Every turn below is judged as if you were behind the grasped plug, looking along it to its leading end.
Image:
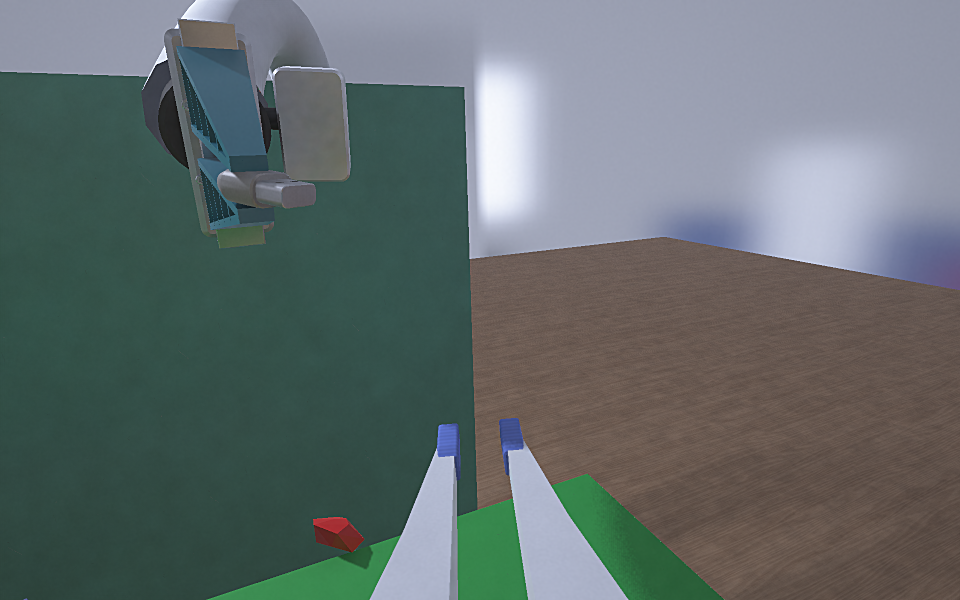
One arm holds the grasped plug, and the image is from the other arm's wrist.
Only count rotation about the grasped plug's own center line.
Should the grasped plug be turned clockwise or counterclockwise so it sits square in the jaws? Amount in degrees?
Clockwise, 6°
